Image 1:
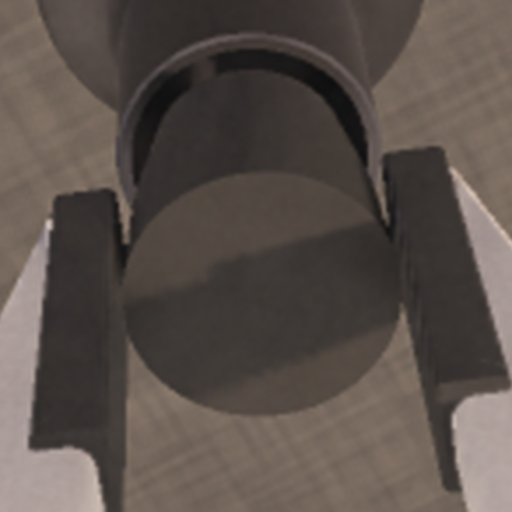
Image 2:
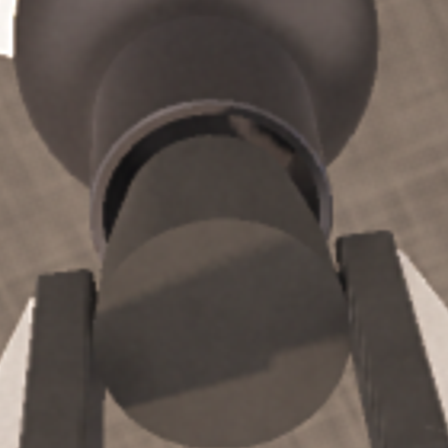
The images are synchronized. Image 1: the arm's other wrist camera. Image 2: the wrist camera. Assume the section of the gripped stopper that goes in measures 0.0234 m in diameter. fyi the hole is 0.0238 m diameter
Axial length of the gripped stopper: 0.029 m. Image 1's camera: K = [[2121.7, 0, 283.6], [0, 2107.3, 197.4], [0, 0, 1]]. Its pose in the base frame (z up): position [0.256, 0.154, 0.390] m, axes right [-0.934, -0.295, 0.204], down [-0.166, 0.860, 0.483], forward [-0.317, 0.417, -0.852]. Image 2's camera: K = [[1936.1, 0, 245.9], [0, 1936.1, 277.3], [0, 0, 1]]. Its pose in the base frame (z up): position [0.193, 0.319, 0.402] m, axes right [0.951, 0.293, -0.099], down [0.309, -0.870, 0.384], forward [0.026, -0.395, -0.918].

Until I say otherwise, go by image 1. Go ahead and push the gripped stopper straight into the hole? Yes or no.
Yes. It's lined up and straight, so guide it straight in.
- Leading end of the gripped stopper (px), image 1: (249, 157)
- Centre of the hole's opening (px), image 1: (249, 157)
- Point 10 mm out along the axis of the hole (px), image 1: (254, 202)
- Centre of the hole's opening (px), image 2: (211, 216)
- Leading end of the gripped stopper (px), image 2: (212, 217)
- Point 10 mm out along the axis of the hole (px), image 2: (214, 254)
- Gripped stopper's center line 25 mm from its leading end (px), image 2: (221, 321)
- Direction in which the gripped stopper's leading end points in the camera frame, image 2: [-0.05, -0.43, 0.90]
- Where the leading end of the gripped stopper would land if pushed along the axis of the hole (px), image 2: (212, 217)
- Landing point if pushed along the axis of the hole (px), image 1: (249, 157)
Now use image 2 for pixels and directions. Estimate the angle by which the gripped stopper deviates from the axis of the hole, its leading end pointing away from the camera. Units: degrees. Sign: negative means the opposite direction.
0
